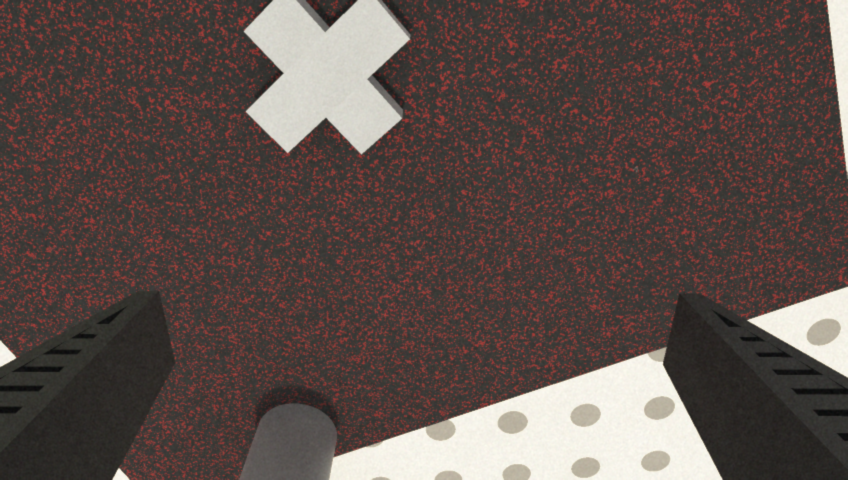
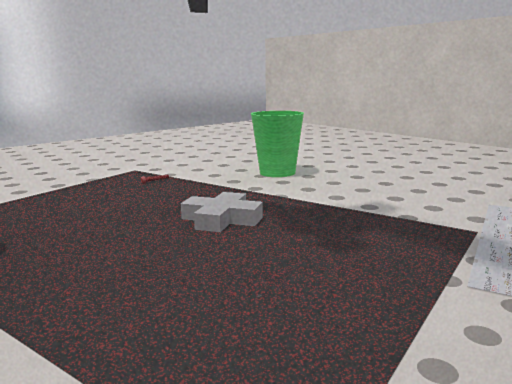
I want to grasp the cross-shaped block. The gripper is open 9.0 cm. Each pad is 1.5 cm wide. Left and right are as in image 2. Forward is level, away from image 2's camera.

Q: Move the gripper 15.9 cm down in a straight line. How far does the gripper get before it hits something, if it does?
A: All the way
